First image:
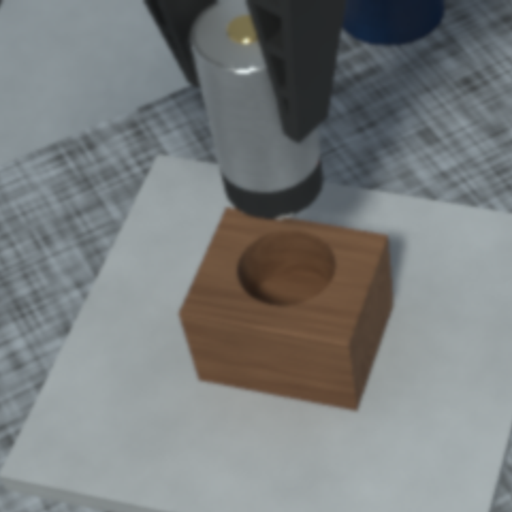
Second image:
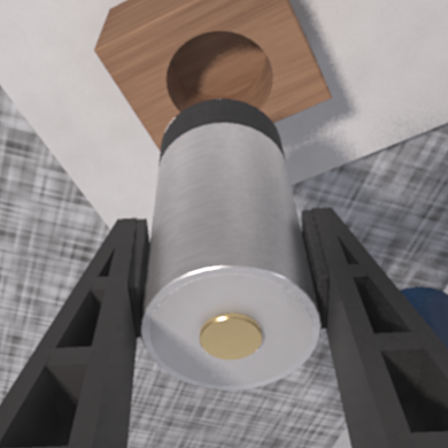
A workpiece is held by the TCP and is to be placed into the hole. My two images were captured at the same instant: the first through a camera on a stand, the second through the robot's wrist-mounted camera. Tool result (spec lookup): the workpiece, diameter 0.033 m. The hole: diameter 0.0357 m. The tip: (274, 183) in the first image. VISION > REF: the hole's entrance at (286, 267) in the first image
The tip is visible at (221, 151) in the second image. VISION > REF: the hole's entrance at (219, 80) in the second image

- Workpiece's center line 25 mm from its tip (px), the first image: (263, 125)
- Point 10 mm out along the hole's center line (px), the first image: (282, 248)
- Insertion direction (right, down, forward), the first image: [0.03, 0.51, 0.86]
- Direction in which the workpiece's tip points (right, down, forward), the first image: [0.03, 0.50, 0.86]
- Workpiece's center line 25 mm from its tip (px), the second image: (224, 209)
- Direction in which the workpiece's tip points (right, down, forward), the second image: [0.01, -0.49, 0.87]
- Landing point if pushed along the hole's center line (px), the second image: (216, 82)
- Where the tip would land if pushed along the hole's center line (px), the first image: (289, 267)
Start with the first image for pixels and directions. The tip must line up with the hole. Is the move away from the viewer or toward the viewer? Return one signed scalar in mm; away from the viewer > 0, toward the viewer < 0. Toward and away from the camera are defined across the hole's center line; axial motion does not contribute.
0
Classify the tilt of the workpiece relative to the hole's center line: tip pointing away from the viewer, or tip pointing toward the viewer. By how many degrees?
0 degrees
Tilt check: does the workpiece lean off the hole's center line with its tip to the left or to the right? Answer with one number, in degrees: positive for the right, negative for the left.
0
